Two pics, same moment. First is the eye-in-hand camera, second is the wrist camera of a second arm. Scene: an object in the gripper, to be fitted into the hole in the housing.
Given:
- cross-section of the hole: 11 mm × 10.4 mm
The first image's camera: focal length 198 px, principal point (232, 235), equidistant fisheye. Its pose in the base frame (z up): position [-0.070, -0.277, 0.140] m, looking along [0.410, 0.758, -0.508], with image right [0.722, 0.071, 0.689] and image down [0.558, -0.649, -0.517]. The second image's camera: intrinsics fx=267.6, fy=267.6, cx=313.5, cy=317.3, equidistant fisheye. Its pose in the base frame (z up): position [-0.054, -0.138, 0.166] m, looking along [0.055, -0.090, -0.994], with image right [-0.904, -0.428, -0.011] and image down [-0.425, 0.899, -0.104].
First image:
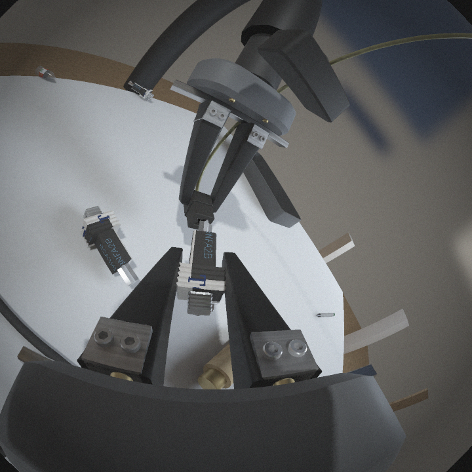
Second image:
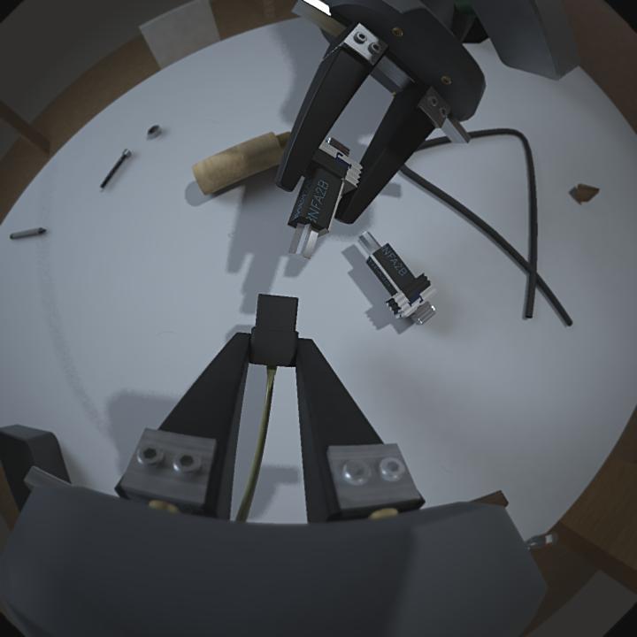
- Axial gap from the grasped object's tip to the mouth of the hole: 17 mm
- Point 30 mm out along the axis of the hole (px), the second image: (285, 234)
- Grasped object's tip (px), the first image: (205, 224)
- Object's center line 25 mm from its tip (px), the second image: (315, 207)
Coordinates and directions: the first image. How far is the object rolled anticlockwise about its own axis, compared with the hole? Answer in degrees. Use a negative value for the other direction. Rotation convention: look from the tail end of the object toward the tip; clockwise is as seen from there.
20
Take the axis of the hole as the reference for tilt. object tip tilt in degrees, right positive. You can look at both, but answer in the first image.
12
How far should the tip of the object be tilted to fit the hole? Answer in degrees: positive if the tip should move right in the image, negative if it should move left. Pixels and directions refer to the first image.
-12°
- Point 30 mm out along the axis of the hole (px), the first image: (207, 252)
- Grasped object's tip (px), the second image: (298, 256)
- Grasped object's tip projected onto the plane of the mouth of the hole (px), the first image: (201, 208)
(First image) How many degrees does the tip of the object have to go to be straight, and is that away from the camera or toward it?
2°, toward the camera
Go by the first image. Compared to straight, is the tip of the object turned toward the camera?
No
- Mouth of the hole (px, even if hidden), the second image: (278, 296)
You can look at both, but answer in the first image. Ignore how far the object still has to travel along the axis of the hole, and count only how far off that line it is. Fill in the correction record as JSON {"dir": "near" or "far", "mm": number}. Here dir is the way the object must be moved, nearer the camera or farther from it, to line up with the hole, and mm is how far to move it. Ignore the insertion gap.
{"dir": "far", "mm": 15}
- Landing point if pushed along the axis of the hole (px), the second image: (294, 296)
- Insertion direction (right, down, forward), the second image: [-0.10, 1.00, 0.00]
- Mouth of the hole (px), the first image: (201, 223)
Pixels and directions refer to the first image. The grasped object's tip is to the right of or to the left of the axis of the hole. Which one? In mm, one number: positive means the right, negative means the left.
3
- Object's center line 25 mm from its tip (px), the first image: (202, 252)
